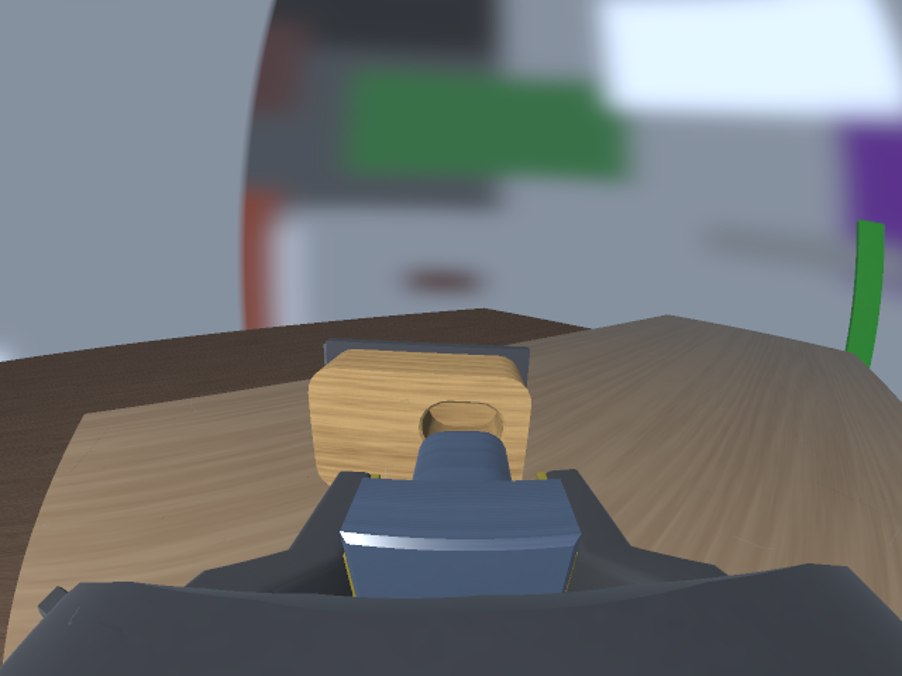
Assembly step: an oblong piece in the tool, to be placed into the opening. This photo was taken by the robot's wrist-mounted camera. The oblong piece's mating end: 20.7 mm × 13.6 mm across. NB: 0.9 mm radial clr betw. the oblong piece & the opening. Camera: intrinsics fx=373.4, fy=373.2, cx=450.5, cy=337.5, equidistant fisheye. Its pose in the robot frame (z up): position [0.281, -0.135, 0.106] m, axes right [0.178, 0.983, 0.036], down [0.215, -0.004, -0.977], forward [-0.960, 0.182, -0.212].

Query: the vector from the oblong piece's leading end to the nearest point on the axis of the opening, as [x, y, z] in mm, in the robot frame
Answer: [0.0, -0.2, -1.0]

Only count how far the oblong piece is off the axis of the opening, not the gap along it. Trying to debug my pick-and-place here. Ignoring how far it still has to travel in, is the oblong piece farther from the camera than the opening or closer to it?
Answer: Closer

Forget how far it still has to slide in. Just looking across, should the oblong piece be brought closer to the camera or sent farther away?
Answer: farther away

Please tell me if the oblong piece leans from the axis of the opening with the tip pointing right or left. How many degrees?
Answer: 0 deg

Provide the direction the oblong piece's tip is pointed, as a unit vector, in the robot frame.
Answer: [-0.98, 0.21, 0.01]

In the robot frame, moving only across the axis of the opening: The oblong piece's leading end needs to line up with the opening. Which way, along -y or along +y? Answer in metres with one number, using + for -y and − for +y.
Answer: +0.0002

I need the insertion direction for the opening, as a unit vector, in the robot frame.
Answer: [-0.98, 0.22, 0.00]

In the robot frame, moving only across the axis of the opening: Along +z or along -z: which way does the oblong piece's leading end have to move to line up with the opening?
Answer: -z

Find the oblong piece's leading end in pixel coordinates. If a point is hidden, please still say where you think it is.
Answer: (462, 454)

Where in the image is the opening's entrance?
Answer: (462, 429)

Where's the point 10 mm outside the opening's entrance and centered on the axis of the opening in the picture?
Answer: (461, 447)

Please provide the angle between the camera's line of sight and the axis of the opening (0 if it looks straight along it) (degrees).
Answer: 26 deg

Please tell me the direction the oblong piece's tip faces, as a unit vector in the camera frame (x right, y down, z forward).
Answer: [0.03, -0.23, 0.97]

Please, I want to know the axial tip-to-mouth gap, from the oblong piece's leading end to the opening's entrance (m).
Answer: 0.0151 m

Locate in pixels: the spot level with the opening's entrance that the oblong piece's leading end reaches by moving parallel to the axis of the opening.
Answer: (463, 426)

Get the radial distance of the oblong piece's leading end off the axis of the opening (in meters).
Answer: 0.0010 m
